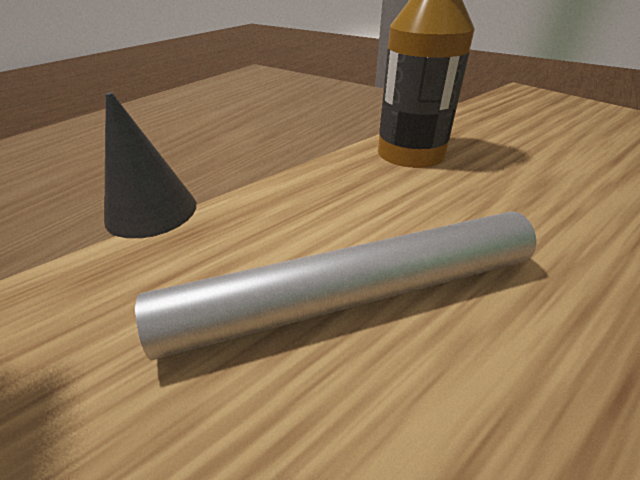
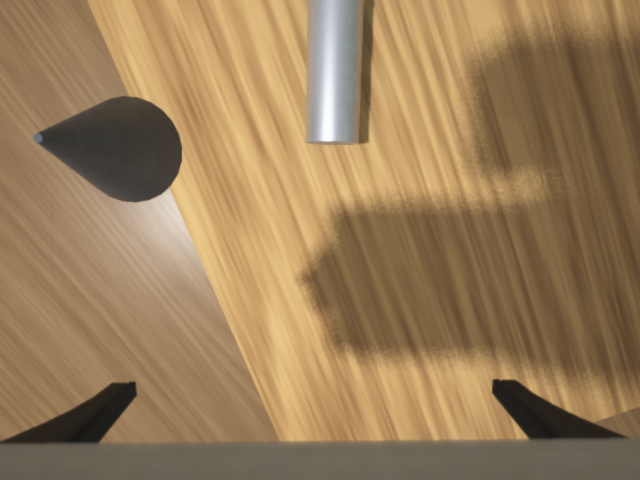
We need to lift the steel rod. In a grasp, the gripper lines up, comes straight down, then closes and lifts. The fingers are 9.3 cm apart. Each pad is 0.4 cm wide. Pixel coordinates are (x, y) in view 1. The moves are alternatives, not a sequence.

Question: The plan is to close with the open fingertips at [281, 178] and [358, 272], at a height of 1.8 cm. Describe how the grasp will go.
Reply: A finger hits the steel rod on the way in.

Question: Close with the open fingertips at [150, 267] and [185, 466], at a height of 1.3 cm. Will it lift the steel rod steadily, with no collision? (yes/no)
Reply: no
